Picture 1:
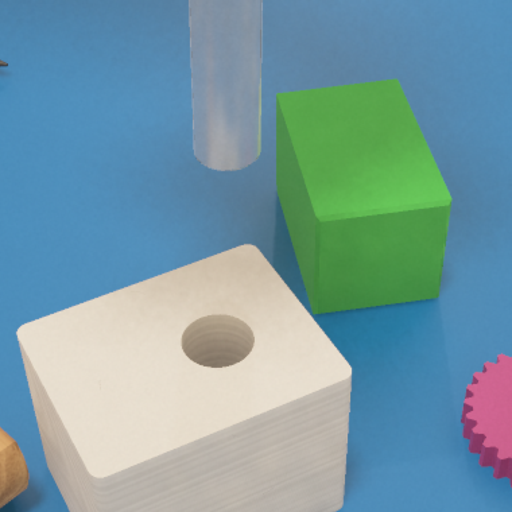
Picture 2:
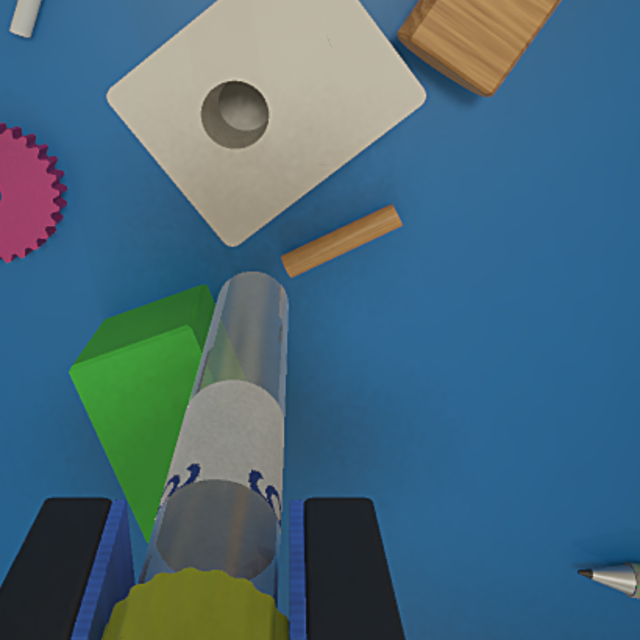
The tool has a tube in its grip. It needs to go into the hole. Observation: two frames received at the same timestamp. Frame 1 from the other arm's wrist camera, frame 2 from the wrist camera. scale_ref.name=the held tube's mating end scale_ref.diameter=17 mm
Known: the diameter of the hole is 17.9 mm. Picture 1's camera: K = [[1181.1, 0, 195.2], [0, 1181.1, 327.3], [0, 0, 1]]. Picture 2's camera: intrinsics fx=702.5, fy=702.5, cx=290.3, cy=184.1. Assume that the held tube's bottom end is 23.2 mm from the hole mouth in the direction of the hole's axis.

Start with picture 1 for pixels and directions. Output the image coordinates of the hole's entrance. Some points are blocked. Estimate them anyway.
(217,340)

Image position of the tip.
(227,153)

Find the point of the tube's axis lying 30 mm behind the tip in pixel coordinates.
(226,47)

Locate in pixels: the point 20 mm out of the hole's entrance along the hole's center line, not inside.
(214,280)

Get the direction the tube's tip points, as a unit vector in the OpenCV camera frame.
[0.03, 0.73, 0.68]

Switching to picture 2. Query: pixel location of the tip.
(253,303)

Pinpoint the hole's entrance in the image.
(235,115)

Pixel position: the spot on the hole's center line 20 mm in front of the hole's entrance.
(228,122)

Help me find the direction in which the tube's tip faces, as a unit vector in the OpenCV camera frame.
[0.01, -0.24, 0.97]

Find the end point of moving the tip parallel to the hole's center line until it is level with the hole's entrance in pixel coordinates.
(257,273)

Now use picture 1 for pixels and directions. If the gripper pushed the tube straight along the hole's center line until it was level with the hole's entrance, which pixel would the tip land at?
(229,223)

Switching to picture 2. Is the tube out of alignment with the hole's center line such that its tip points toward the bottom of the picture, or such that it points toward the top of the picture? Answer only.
up

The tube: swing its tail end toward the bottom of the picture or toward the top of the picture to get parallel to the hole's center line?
up

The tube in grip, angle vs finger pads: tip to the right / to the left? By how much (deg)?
right, 0.7°

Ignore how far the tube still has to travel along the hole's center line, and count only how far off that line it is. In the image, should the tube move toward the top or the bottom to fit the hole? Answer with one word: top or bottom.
top

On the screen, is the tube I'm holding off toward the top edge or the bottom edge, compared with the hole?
bottom
